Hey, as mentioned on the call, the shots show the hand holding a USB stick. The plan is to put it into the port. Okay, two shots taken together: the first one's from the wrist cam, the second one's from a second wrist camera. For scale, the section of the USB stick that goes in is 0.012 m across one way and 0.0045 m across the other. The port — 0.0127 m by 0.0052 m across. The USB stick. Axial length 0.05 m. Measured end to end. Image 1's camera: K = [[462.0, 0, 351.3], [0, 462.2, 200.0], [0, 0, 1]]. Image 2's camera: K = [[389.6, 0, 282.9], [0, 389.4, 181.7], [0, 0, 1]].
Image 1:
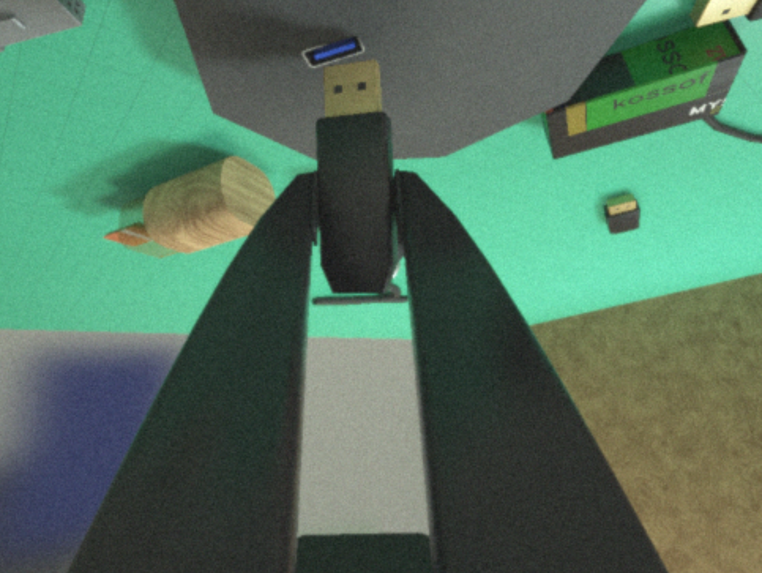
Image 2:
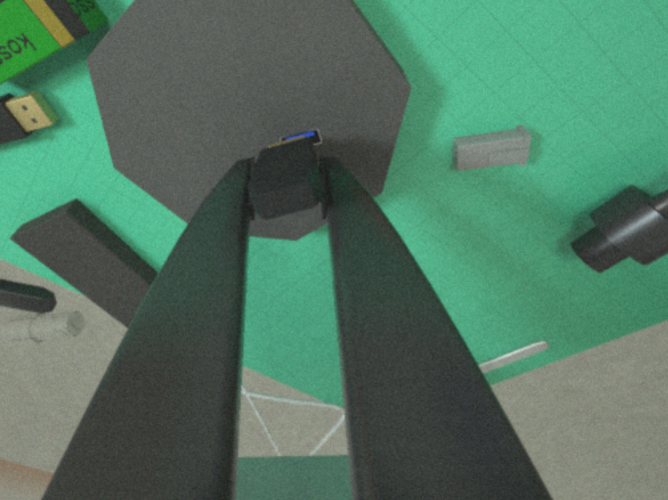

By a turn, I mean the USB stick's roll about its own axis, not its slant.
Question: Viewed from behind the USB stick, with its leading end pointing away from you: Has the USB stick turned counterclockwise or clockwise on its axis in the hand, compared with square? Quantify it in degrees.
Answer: Counterclockwise, 15°
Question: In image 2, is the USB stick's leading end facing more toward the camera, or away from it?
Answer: Away
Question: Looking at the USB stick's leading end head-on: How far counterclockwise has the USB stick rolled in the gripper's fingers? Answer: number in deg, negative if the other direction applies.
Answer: -15
